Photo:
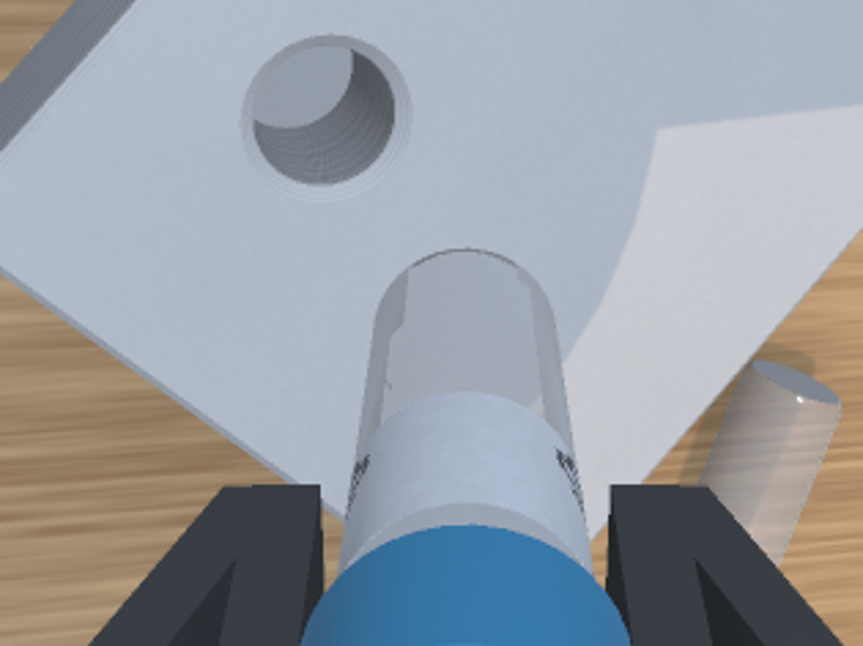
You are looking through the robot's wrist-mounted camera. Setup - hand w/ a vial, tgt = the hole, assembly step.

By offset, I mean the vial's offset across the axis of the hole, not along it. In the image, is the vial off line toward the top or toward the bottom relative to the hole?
Toward the bottom

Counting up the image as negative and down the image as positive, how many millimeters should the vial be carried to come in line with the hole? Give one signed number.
-2 mm

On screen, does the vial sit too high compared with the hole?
No

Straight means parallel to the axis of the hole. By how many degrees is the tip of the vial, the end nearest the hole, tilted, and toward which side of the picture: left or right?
15° to the right
